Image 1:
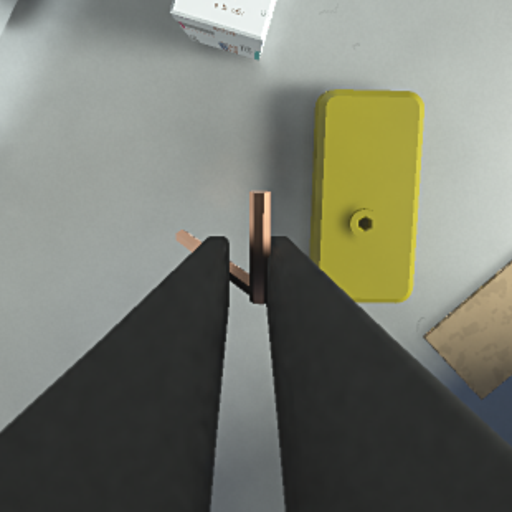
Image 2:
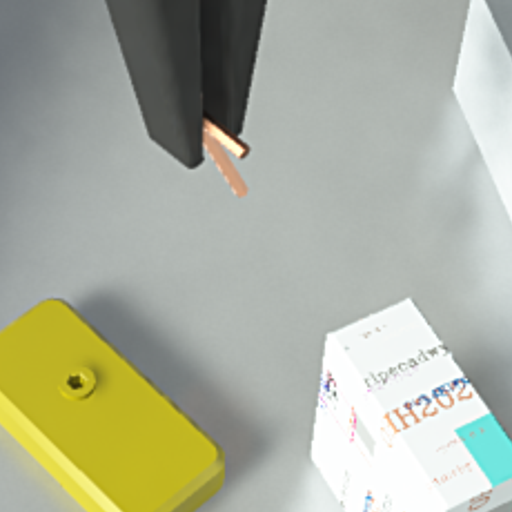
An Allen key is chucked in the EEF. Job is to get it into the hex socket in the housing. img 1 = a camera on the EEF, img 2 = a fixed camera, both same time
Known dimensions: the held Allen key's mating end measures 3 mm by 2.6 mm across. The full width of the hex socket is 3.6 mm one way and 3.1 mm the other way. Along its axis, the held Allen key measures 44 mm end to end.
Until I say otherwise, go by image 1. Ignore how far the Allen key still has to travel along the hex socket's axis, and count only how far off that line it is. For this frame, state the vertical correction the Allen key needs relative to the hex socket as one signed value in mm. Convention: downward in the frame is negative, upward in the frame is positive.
-3 mm

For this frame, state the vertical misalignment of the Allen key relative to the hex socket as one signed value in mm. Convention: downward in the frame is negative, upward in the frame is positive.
+3 mm

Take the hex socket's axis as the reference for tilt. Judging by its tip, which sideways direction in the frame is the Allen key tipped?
Left

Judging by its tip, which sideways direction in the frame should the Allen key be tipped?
Right

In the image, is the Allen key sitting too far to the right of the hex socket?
No
